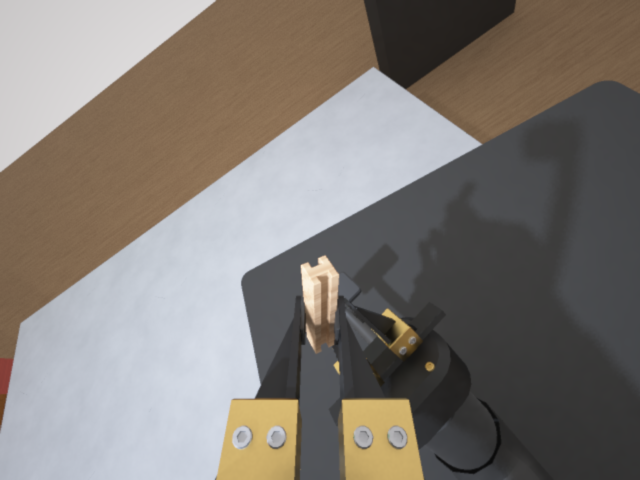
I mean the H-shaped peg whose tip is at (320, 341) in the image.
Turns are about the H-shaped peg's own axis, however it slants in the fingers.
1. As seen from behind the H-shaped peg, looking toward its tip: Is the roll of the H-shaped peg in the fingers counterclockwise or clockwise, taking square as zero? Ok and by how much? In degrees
27° counterclockwise

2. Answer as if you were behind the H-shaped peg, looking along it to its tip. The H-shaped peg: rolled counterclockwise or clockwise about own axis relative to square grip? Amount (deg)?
27° counterclockwise

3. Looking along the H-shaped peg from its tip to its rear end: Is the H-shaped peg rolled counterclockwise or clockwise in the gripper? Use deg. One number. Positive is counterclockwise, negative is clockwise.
-27

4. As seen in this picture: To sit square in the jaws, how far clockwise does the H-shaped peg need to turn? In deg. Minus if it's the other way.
+27
